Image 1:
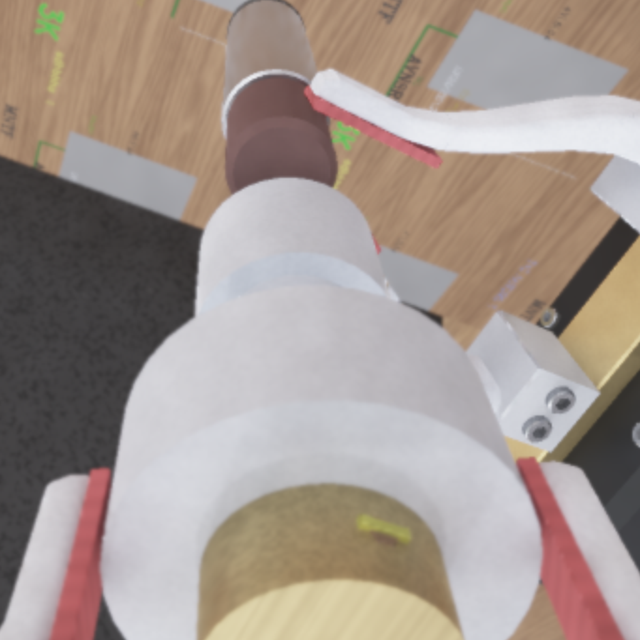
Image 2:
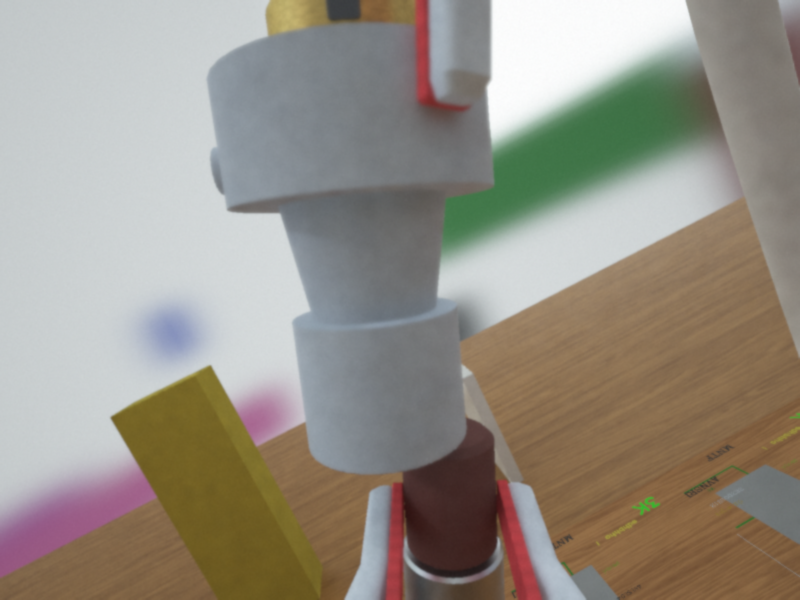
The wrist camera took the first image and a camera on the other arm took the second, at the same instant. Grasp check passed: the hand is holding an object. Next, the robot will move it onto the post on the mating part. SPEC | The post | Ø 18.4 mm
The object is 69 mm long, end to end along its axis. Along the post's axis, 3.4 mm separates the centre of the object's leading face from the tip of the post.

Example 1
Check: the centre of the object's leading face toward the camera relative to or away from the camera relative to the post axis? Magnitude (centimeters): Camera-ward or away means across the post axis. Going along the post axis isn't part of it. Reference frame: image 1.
1.3 cm away
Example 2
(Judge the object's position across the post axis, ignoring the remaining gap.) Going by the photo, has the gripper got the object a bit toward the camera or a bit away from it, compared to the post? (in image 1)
A bit away from the camera, 13 mm.
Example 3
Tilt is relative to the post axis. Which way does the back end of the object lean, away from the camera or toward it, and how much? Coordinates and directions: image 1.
Away from the camera, 2.5 degrees.
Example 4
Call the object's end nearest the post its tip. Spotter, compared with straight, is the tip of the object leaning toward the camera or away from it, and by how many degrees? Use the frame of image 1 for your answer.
Toward the camera, 2.5°
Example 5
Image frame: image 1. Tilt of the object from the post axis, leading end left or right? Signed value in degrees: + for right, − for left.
-0.1
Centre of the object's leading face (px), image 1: (286, 254)
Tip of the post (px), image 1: (281, 172)
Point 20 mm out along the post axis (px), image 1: (288, 230)
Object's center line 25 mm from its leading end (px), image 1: (297, 351)
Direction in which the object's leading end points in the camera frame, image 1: [-0.01, -0.38, 0.92]
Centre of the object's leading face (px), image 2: (388, 433)
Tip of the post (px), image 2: (446, 431)
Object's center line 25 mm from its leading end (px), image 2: (373, 296)
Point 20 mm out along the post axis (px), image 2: (441, 331)
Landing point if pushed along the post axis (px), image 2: (389, 450)
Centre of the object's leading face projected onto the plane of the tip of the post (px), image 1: (285, 244)
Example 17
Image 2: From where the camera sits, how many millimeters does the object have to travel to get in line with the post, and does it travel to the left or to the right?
11 mm, to the right
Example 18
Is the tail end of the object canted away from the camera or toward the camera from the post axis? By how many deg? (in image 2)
1.5 degrees toward
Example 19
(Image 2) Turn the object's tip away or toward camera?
toward
